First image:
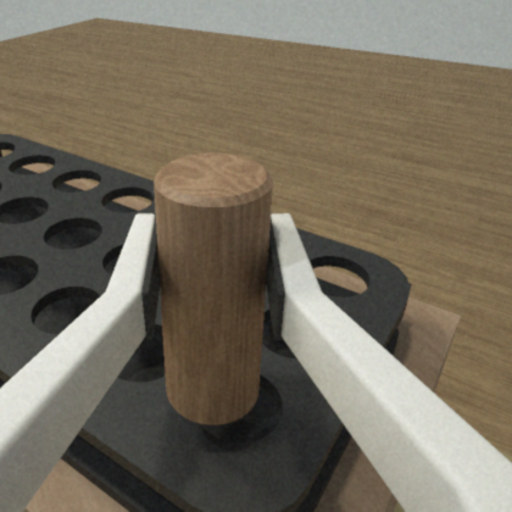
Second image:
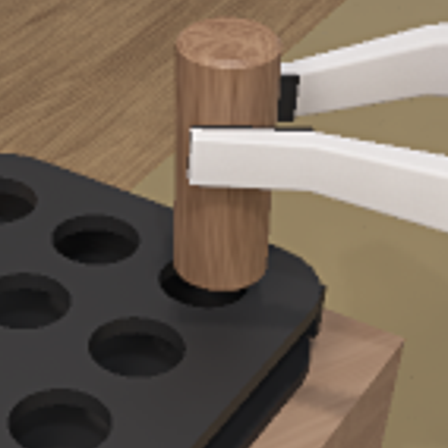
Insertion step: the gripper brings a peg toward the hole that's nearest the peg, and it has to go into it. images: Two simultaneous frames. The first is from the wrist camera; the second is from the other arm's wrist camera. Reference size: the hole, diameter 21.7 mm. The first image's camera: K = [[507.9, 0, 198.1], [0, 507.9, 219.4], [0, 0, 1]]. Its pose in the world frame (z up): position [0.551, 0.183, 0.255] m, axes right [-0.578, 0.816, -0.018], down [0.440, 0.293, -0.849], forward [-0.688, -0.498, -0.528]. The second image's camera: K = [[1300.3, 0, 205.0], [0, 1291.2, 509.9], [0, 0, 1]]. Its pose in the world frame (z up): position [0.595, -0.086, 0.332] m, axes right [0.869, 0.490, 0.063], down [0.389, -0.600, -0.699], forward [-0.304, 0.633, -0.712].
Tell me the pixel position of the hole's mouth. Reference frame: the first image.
(238, 403)
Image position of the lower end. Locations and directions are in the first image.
(212, 389)
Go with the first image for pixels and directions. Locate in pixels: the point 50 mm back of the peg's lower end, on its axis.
(213, 198)
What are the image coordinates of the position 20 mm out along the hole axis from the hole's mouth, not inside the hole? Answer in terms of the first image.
(240, 344)
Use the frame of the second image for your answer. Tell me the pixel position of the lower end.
(220, 267)
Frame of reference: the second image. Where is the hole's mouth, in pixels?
(204, 280)
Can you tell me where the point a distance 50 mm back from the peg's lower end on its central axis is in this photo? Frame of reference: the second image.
(228, 62)
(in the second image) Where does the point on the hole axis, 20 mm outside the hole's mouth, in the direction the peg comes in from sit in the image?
(209, 208)
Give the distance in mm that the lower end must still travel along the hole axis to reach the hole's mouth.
8 mm
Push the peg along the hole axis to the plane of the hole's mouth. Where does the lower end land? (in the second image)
(217, 296)
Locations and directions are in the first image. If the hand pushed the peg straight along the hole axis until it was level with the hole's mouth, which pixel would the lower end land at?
(212, 412)
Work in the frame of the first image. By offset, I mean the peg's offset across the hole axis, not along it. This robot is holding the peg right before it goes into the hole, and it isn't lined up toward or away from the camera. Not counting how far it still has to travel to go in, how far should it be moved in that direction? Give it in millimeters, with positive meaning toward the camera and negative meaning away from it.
-3 mm
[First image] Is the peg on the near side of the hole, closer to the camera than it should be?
Yes
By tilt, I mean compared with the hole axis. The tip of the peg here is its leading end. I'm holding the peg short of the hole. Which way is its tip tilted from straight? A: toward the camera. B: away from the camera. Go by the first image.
A
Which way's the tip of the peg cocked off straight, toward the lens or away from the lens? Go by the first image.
Toward
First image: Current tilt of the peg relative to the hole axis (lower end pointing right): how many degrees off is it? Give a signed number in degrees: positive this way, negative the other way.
-0.3
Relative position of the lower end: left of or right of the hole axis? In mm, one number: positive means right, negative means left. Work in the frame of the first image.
-6
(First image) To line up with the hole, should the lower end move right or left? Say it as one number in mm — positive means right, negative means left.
6
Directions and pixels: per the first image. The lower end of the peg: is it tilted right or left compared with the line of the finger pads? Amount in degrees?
Left, 0.4°
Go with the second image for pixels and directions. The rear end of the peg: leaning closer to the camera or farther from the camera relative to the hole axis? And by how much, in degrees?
Farther, 0.1°
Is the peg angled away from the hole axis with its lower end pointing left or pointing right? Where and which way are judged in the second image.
Right
